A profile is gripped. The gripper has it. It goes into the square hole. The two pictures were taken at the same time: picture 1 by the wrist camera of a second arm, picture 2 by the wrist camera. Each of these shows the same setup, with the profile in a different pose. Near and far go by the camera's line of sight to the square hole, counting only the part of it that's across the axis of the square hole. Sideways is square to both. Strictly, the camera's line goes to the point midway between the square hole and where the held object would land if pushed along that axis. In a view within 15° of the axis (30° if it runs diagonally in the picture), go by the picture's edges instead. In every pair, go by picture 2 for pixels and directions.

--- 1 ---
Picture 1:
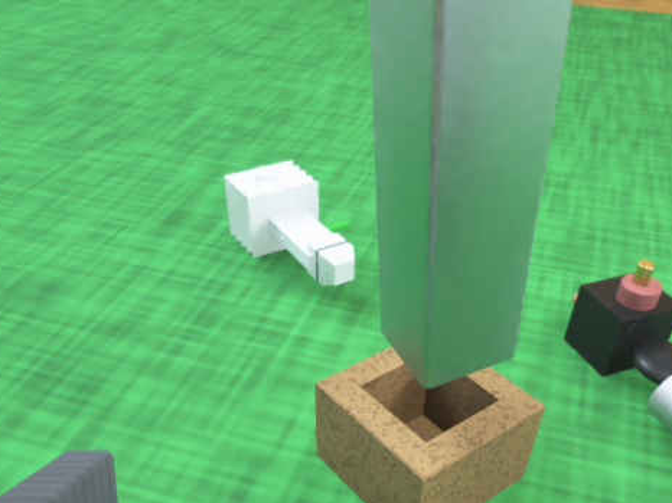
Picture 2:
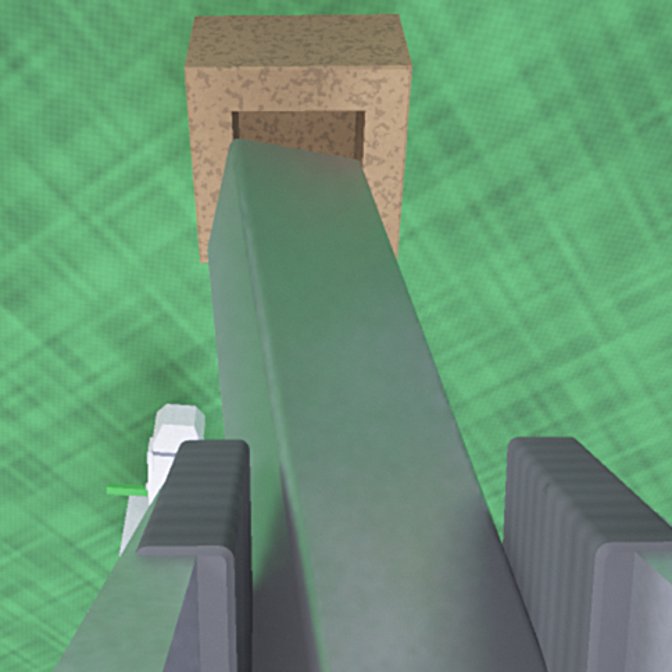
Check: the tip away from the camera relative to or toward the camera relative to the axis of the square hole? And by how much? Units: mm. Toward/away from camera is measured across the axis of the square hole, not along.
0 mm
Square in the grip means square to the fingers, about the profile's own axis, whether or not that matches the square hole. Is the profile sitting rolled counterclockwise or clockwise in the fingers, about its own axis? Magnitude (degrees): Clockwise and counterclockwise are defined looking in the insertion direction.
clockwise, 14.2 degrees
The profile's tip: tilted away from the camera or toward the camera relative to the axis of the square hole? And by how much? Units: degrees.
0.0 degrees

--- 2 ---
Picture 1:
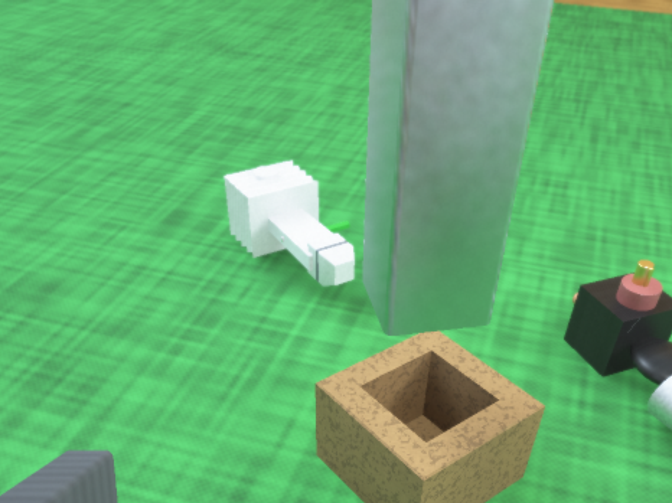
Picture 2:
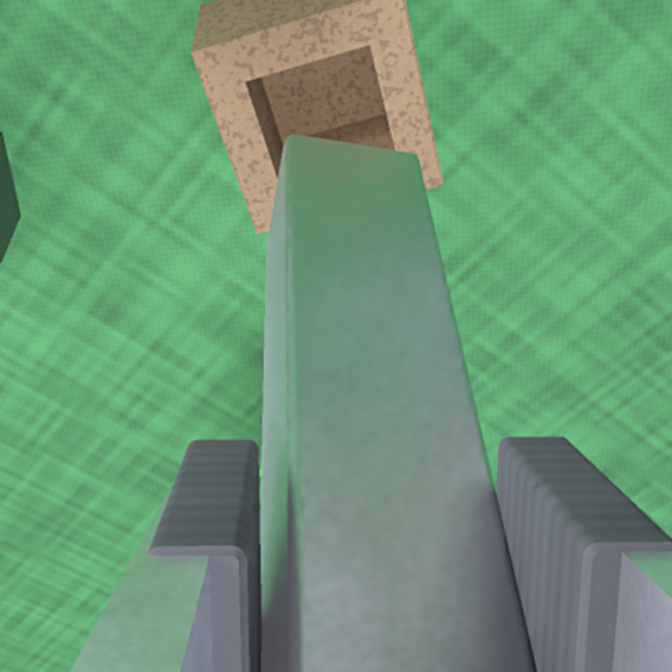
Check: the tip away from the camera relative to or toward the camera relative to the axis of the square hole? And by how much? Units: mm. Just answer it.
away, 4 mm
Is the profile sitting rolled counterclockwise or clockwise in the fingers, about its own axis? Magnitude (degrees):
clockwise, 10.1 degrees
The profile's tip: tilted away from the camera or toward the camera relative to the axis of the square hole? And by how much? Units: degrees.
toward, 0.6 degrees

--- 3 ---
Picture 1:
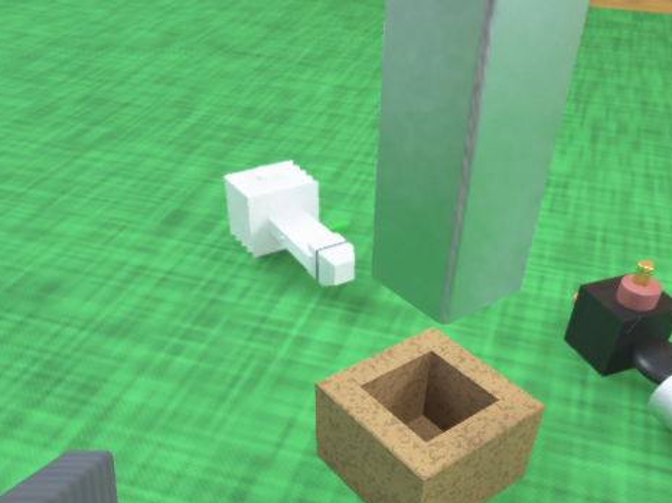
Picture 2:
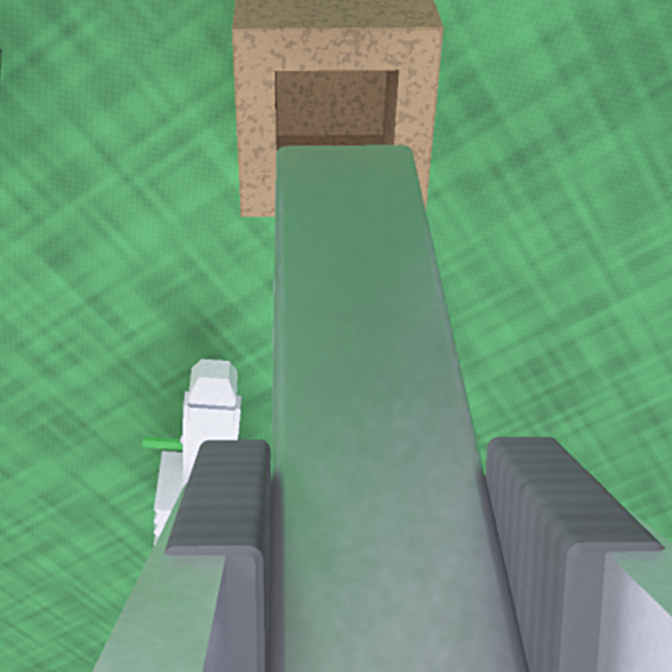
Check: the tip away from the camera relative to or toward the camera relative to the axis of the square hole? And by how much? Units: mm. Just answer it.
0 mm
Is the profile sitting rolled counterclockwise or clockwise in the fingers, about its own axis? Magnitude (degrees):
0.0 degrees
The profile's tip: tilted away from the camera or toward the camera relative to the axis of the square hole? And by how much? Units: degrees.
0.0 degrees

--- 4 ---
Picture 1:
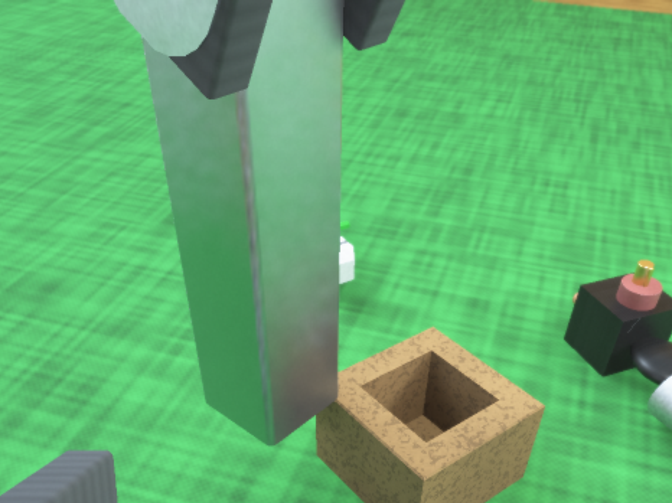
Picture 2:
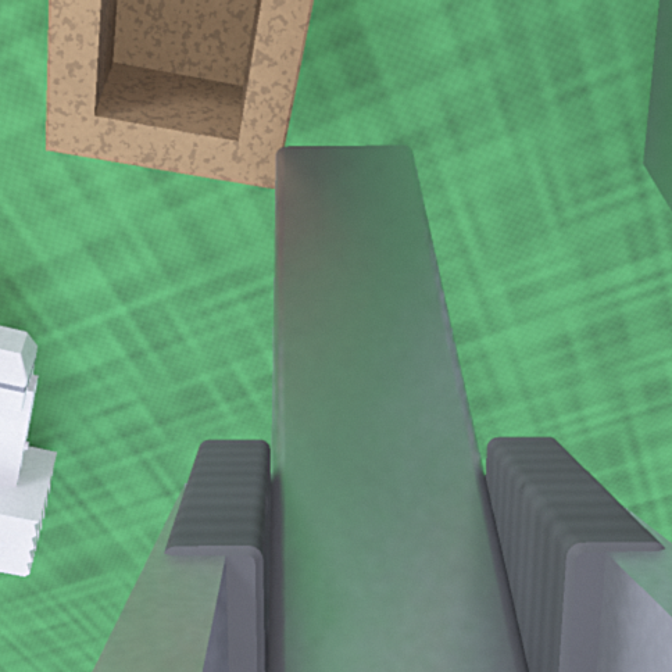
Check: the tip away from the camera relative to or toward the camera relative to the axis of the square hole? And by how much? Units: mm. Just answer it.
away, 21 mm
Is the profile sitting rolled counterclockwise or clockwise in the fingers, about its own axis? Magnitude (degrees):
0.0 degrees
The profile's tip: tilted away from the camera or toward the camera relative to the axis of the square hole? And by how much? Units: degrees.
0.0 degrees

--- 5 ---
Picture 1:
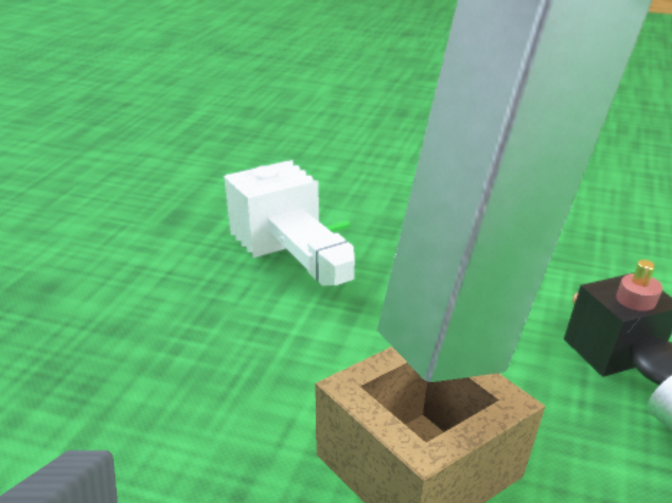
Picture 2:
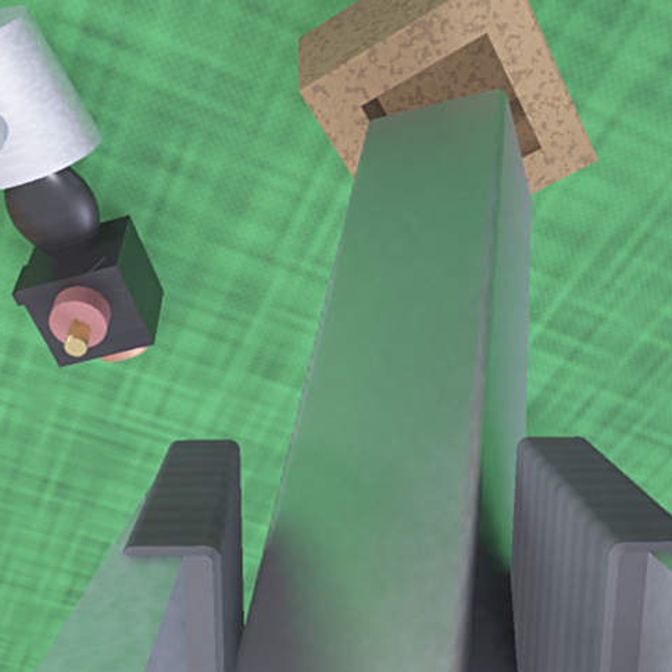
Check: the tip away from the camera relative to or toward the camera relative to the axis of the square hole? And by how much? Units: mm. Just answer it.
away, 1 mm
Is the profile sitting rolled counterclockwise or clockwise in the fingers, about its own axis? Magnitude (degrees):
counterclockwise, 20.7 degrees
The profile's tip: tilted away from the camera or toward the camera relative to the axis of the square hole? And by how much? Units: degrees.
toward, 2.7 degrees

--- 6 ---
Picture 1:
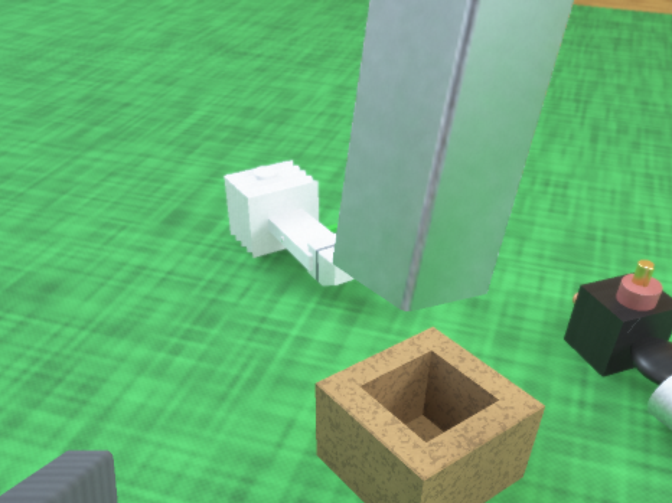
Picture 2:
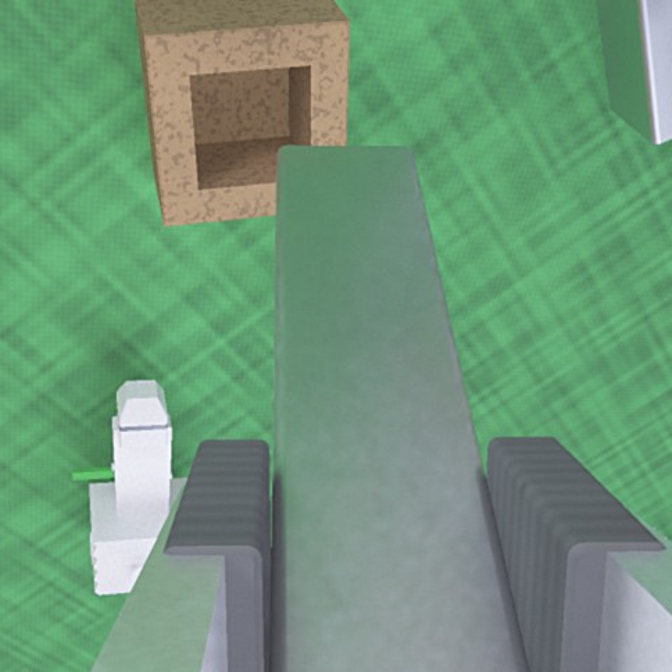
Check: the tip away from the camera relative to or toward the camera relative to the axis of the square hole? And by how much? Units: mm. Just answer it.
away, 4 mm
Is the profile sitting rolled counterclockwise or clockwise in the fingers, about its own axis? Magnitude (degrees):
clockwise, 0.8 degrees
